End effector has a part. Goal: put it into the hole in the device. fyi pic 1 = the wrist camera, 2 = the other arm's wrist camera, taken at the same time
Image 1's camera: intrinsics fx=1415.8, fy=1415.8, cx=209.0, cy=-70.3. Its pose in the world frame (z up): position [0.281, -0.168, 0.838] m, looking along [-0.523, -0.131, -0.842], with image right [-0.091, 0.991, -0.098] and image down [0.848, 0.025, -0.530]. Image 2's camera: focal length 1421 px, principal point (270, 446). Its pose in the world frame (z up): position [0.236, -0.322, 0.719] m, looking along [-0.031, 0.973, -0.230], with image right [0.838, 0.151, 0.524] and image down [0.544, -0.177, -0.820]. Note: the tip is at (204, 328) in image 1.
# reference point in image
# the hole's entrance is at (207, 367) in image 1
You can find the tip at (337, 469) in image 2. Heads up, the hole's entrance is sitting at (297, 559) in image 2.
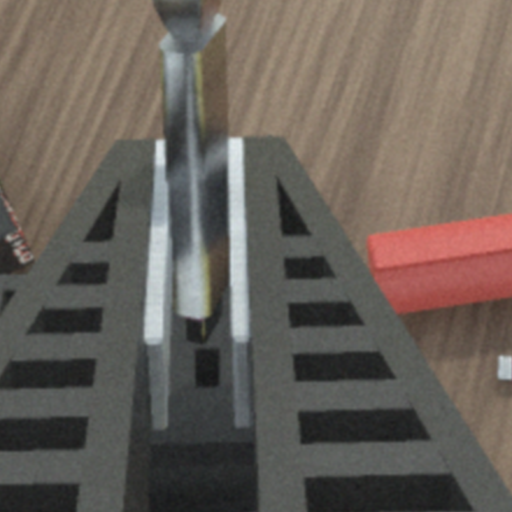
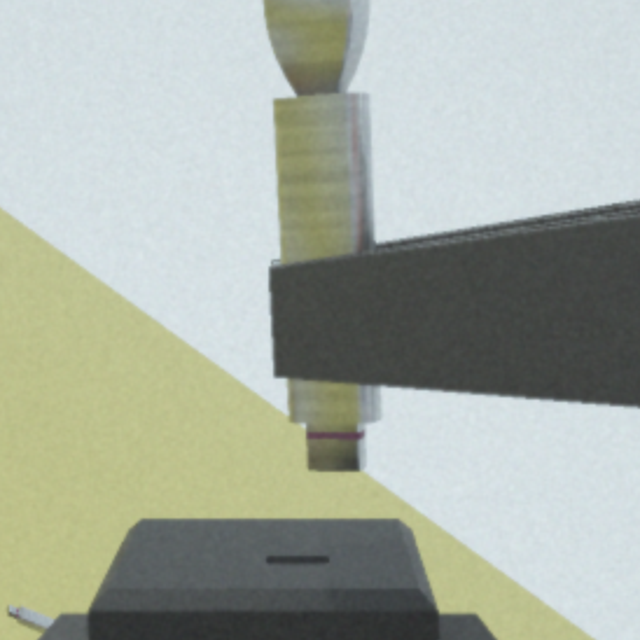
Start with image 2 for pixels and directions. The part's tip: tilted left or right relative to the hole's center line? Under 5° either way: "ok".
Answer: ok
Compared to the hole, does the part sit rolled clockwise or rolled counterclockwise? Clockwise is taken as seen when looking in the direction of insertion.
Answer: Clockwise
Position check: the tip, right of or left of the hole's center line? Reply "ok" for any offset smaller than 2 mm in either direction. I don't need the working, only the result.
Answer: Right
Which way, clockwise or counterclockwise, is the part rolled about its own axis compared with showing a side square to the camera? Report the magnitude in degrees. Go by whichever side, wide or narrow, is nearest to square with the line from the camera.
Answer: Clockwise, 20°
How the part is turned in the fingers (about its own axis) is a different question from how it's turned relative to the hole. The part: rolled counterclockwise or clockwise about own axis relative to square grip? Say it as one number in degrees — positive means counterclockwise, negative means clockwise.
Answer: -21
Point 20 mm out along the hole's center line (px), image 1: (200, 222)
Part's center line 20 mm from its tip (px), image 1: (198, 168)
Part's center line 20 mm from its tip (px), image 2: (328, 263)
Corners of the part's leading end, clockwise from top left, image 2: (307, 471), (314, 466), (367, 468), (360, 472)
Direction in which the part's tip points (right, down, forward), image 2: [0.05, 0.98, 0.17]
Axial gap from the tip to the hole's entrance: 9.0 mm
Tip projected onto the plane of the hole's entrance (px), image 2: (337, 559)
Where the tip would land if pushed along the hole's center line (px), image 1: (207, 392)
